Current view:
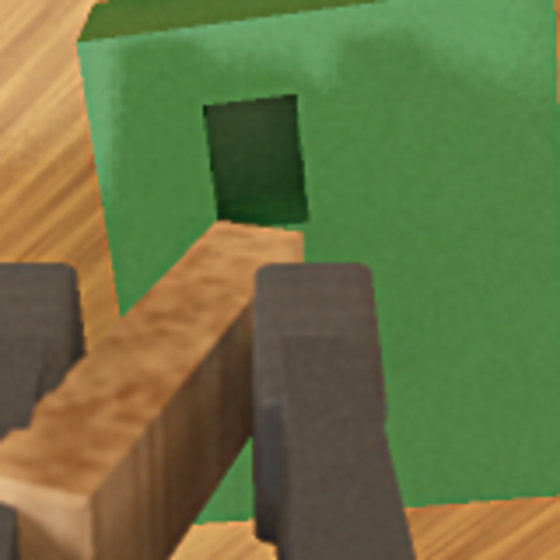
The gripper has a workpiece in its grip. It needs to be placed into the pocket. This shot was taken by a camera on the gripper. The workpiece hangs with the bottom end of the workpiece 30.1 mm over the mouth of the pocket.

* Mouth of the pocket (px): [256, 164]
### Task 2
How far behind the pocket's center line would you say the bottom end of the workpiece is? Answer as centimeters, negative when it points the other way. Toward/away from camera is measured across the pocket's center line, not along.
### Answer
0.34
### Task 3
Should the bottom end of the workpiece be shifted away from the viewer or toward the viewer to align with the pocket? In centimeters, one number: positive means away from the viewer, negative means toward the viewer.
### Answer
-0.34
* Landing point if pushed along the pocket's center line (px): [253, 191]
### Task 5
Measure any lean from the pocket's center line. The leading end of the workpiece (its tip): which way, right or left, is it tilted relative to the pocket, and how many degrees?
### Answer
Right, 20°
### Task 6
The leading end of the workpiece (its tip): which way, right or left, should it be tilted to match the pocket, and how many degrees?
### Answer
Left, 20°
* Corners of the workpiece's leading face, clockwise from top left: [225, 225], [299, 235], [297, 352], [225, 340]
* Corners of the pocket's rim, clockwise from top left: [202, 105], [296, 93], [310, 222], [218, 232]
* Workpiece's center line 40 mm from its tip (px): [95, 496]
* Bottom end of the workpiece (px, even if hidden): [261, 289]
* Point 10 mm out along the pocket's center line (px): [259, 191]
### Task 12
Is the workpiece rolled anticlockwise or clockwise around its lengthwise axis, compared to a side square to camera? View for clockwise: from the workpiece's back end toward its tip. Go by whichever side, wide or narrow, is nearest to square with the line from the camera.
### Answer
Anticlockwise
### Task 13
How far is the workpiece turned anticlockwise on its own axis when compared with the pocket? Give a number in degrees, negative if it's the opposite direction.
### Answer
-7
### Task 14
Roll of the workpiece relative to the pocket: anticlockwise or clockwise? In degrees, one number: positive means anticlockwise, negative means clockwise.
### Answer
-7
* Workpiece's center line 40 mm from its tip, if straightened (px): [278, 507]
